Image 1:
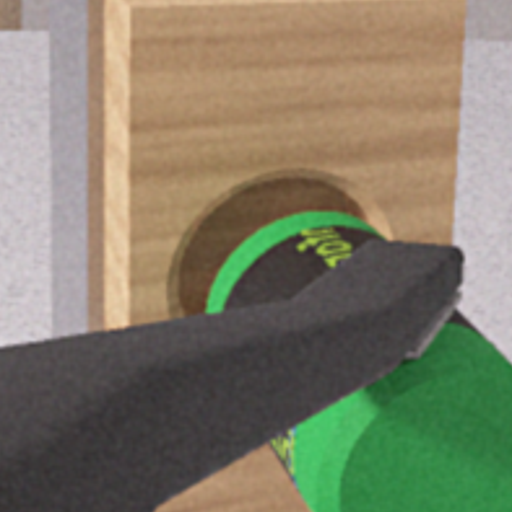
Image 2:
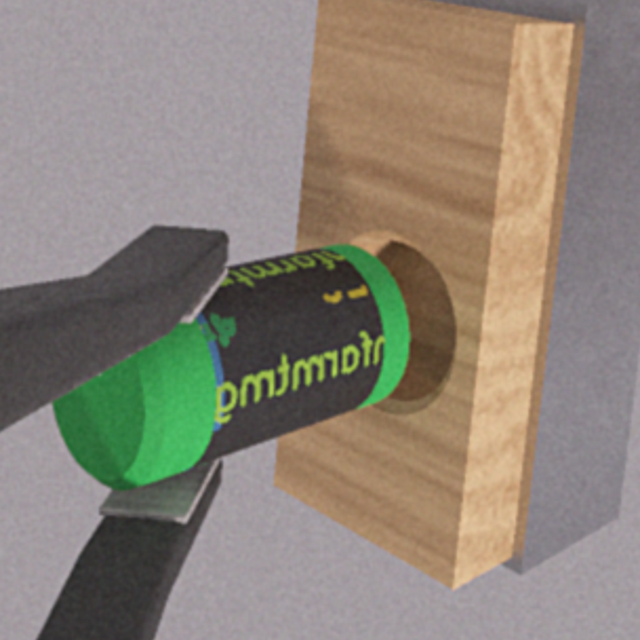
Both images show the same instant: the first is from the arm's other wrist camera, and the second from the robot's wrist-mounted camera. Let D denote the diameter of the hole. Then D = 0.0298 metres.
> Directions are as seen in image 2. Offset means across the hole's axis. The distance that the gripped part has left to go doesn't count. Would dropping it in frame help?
Yes
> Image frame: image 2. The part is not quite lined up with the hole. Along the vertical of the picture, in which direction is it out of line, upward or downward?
Upward
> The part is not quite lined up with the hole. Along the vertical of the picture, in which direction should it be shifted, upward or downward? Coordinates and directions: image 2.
Downward
